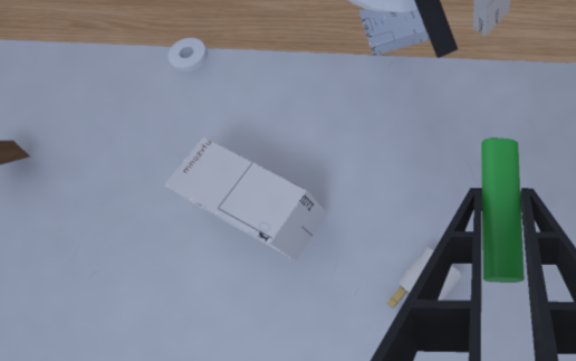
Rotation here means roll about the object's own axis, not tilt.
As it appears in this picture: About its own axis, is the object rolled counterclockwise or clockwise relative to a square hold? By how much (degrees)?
12.8° clockwise
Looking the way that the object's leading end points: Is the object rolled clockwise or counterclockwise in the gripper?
clockwise
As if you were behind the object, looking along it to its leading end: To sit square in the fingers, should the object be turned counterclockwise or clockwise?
counterclockwise
